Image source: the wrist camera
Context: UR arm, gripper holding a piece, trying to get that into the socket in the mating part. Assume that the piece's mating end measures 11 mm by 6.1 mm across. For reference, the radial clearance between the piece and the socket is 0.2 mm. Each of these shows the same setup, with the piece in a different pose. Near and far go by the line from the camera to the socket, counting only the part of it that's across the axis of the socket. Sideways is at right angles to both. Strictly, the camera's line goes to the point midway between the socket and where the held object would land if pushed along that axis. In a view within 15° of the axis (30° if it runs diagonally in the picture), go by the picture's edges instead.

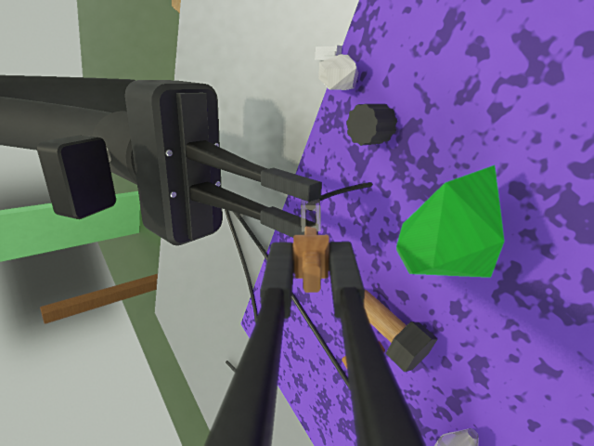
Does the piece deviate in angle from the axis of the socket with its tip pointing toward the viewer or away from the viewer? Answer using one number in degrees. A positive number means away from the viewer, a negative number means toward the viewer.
0
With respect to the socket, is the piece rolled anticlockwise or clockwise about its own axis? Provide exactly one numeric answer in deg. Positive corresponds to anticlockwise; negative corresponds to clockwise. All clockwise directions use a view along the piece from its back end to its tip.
0
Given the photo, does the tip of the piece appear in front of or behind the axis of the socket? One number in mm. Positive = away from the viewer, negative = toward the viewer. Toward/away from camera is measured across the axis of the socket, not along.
0.0
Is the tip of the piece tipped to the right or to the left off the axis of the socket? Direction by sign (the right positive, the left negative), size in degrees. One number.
0
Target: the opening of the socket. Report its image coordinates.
[310, 218]
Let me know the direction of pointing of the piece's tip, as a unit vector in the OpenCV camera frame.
[0.03, -0.34, 0.94]

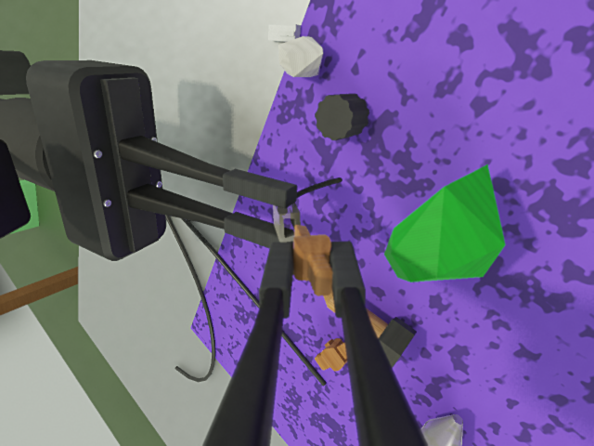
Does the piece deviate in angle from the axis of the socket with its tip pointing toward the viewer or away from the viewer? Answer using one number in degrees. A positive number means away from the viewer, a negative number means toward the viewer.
0
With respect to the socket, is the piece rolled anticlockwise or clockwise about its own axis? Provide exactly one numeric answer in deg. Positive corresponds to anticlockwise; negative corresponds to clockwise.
-3
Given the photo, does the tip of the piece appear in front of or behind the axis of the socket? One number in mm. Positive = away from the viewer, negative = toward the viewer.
2.6
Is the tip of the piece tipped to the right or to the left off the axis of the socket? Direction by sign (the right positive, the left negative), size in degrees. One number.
0
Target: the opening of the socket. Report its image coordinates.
[290, 227]
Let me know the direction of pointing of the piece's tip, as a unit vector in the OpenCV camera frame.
[-0.20, -0.40, 0.89]

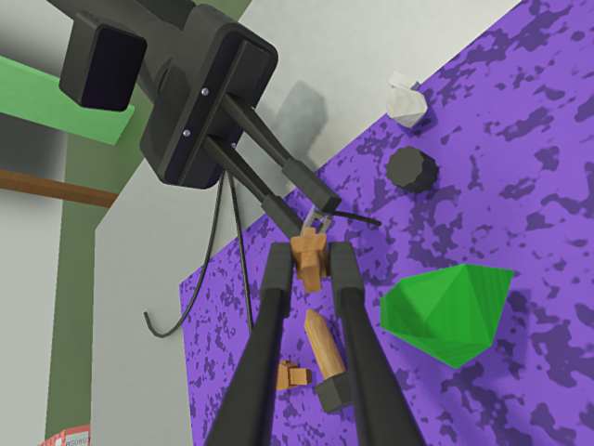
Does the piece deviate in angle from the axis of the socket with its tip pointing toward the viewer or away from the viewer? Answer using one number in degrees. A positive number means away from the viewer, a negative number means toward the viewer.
-1
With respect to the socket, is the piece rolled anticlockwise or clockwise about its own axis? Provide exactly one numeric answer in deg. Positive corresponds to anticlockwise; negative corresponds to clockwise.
35
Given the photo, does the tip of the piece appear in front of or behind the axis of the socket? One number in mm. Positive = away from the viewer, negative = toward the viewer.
-0.9
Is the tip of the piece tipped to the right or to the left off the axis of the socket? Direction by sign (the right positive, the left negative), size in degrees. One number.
-4
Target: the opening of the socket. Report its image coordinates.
[315, 228]
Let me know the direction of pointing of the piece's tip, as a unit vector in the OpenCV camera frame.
[0.03, -0.34, 0.94]

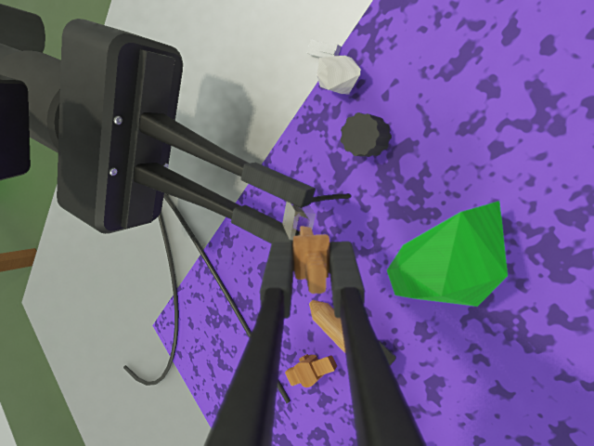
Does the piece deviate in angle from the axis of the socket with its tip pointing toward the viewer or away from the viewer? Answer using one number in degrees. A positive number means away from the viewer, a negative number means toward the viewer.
4
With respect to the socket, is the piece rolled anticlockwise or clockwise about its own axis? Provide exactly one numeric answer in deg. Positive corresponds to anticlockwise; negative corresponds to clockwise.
13
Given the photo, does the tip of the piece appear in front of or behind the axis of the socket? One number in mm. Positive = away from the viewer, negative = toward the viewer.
1.6
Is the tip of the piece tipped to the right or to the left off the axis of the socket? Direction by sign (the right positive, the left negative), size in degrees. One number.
6
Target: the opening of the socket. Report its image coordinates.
[302, 226]
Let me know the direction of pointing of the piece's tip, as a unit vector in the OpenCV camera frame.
[-0.07, -0.36, 0.93]

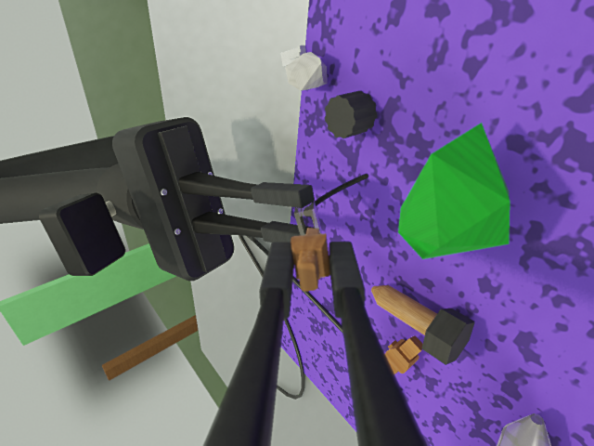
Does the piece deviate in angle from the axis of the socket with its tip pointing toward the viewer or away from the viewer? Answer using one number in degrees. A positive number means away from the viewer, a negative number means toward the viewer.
0
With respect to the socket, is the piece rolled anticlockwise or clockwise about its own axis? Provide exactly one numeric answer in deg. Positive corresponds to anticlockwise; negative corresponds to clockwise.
-8
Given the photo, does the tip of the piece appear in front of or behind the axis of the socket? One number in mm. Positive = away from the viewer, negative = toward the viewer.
1.0
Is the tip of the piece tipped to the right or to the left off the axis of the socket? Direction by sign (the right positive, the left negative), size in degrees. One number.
4
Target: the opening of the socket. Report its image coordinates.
[307, 224]
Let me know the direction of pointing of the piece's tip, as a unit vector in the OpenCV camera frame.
[0.10, -0.31, 0.95]

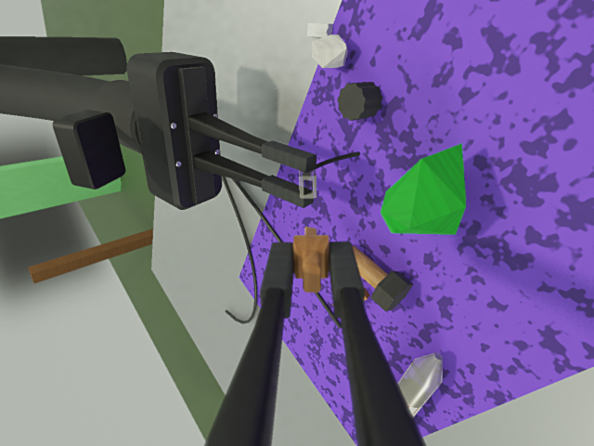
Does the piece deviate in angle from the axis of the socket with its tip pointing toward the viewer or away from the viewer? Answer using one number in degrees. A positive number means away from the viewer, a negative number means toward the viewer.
8
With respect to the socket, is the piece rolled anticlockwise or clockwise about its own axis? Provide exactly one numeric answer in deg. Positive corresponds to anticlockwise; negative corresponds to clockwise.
0
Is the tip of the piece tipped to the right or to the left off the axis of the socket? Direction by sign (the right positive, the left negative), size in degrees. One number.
2
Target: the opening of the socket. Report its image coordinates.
[308, 187]
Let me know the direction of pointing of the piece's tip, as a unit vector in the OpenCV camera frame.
[0.03, -0.34, 0.94]

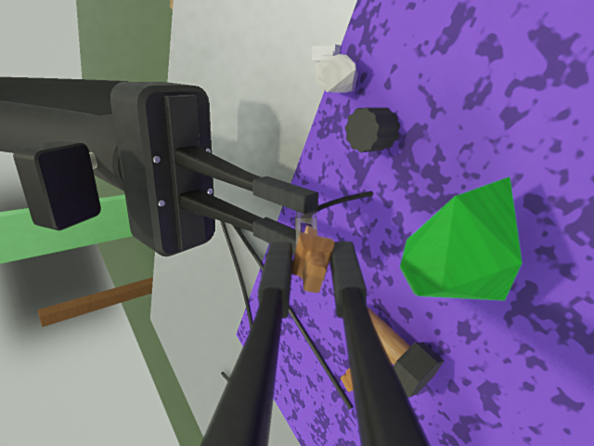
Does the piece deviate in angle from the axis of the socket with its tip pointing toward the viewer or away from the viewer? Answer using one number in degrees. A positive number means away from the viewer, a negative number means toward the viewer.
0
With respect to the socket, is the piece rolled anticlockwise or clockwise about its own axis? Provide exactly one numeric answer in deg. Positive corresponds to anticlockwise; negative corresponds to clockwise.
-14
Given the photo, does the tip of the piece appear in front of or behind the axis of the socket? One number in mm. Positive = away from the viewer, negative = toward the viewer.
-1.4
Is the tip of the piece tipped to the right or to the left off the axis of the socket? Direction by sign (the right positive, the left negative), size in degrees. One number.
-2
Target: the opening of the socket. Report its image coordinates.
[306, 232]
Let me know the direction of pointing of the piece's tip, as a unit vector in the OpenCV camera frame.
[-0.01, -0.34, 0.94]
